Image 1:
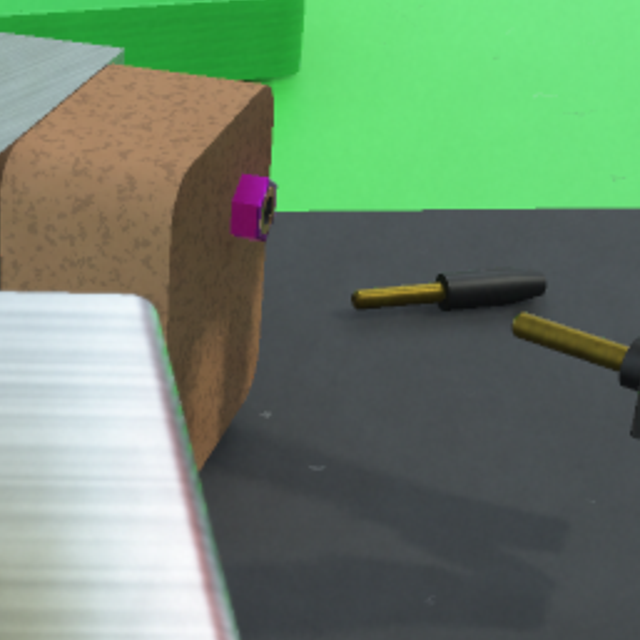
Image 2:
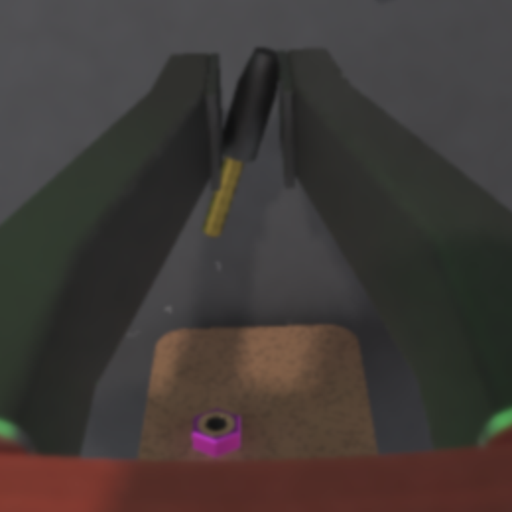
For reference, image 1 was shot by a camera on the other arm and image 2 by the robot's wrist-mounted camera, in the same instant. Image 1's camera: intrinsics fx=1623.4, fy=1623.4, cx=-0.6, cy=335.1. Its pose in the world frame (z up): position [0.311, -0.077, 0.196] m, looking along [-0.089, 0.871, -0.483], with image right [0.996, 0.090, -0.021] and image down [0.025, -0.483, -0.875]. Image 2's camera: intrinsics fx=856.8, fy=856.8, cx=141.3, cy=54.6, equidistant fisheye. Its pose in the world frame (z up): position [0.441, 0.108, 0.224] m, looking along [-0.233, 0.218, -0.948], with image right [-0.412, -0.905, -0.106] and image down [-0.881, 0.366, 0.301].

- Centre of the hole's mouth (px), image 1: (268, 210)
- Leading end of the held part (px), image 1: (516, 323)
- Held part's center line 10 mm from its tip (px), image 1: (578, 344)
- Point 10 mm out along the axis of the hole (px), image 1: (330, 220)
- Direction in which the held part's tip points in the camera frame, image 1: [-0.73, -0.31, 0.61]
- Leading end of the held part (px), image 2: (211, 233)
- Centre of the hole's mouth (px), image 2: (216, 423)
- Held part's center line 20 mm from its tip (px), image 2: (239, 143)
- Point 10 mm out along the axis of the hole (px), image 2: (214, 387)
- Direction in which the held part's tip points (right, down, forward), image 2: [-0.24, 0.92, 0.32]
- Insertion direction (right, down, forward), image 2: [0.08, 0.95, 0.29]
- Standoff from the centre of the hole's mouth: 39.3 mm
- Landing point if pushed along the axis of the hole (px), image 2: (217, 388)
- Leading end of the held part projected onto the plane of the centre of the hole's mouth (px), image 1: (263, 277)
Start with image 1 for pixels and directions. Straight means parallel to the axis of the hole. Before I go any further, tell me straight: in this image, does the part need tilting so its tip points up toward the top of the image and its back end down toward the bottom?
No
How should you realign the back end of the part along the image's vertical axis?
Tilt it up
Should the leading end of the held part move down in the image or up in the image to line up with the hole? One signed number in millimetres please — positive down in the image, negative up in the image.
-10.5
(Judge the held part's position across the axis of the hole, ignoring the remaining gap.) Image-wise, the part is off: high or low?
Low
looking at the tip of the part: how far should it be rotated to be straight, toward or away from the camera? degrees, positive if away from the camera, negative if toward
-16°
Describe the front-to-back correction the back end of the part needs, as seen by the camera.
Leaning away from the camera
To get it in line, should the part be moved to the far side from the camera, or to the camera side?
To the camera side, 5.3 mm.
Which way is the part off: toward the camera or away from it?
Away from the camera, 5.3 mm.
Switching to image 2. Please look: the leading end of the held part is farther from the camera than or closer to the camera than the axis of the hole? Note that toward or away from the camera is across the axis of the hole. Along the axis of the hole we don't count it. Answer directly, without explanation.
Farther
